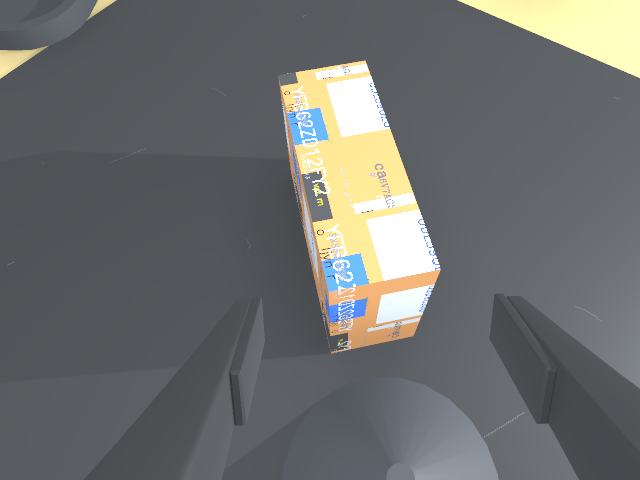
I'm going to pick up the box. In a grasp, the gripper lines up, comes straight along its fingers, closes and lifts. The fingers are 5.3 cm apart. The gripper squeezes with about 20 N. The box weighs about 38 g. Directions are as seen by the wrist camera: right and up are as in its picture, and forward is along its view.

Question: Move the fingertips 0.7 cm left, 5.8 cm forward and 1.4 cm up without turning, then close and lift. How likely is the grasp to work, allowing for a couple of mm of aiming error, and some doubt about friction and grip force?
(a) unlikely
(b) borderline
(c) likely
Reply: b

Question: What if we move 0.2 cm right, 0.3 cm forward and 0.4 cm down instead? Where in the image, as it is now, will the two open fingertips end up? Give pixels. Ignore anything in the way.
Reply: [271, 334] and [494, 332]

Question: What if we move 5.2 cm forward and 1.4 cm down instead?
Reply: [280, 336] and [438, 335]
